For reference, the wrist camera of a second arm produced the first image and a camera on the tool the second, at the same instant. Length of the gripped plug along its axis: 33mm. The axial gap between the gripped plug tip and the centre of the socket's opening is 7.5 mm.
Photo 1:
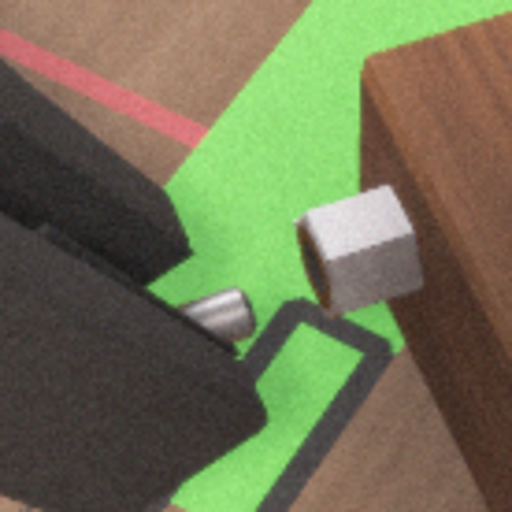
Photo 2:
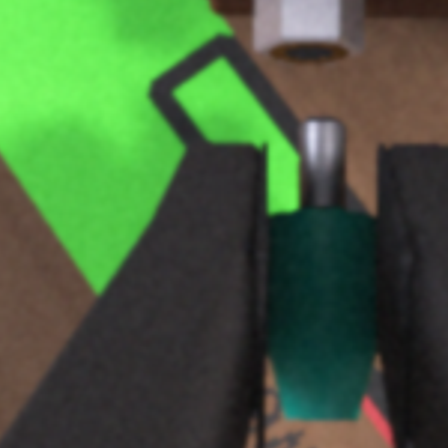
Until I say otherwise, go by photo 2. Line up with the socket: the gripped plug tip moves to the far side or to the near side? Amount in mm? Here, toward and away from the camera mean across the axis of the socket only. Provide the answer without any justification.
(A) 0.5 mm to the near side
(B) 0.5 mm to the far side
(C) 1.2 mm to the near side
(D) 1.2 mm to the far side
C

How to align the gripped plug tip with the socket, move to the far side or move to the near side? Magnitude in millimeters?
Near side, 1.2 mm

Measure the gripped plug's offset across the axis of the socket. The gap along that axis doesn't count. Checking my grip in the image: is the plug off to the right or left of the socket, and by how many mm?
Right, 1.5 mm

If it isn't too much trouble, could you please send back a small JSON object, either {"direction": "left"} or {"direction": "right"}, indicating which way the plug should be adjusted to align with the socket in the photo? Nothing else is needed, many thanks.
{"direction": "left"}

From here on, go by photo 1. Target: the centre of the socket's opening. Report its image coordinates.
x=314, y=267

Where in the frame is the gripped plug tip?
x=250, y=308

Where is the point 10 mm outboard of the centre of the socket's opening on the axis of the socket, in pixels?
x=221, y=298

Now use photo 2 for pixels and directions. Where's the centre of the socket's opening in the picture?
x=309, y=53

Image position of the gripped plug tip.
x=322, y=119

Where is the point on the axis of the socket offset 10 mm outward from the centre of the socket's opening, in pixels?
x=309, y=138

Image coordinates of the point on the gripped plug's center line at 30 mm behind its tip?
x=321, y=392

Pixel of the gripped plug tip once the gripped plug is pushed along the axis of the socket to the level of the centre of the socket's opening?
x=322, y=55

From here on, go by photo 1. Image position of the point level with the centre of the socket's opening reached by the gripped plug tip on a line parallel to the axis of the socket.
x=320, y=285

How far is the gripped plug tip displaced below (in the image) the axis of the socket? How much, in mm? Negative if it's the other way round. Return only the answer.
1.9

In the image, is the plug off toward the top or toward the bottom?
Bottom
